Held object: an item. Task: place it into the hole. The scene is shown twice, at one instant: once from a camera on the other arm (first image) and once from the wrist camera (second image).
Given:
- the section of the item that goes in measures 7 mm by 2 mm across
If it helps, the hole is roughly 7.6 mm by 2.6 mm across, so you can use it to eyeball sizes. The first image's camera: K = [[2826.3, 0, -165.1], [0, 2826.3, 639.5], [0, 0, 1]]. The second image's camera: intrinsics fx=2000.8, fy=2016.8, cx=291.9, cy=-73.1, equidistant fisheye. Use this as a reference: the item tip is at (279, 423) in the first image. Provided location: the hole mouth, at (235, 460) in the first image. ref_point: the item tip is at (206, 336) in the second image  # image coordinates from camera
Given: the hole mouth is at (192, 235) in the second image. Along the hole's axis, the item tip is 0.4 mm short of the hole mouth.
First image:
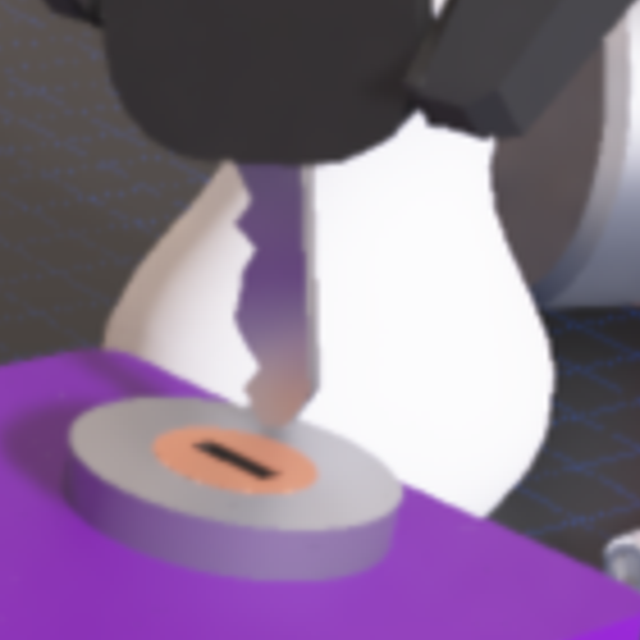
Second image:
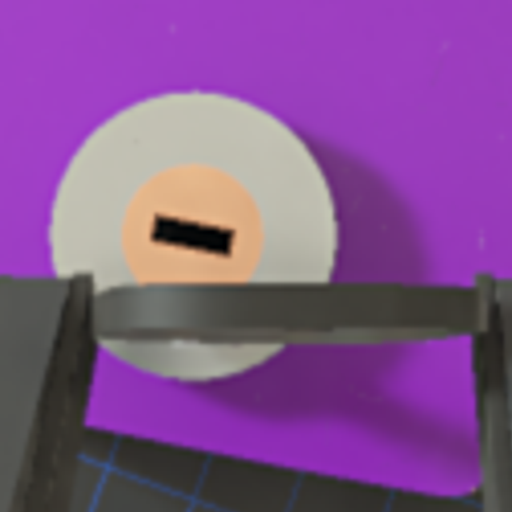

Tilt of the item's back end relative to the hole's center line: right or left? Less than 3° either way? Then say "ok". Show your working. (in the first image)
Tip at (279, 423)
30 mm back along its center line: (264, 50)
If it were straight, that would be at (354, 59)
The difference has a component of 90.5 px left
At about 13.16 px/mm, that's 90.5 / 13.16 = 6.9 mm
Its back end leans asin(6.9 / 30) = 13° that way, so its tip points right
Answer: Left

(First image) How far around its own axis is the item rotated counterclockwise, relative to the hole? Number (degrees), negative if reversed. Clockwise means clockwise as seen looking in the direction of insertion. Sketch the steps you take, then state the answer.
Across its tip, its midline runs from (267, 422) to (290, 425)
Matched to the hole, that would run from (269, 422) to (289, 425)
So it's rolled about 11° counterclockwise
Answer: 11

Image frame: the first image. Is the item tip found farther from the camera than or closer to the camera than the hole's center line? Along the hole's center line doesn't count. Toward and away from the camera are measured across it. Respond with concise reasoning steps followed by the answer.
Tip at (279, 423), hole at (235, 460)
Gap along the axis ≈ 0.4 mm
Pushed straight in, it lands at (278, 429)
Its miss has a component of 38.8 px farther from the camera
Scale that way ≈ 4.4 px/mm
Offset = 38.8 / 4.4 = 8.8 mm
Answer: Farther

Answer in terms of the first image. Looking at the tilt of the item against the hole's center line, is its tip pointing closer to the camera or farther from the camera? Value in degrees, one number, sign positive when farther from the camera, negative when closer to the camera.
-3
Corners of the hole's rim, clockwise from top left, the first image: (188, 445), (210, 440), (283, 475), (261, 480)
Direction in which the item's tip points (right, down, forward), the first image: [0.09, 0.93, 0.35]
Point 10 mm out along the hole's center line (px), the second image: (184, 231)
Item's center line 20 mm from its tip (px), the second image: (246, 325)
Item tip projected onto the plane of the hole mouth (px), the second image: (206, 335)

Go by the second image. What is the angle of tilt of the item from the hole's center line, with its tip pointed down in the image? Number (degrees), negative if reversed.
3
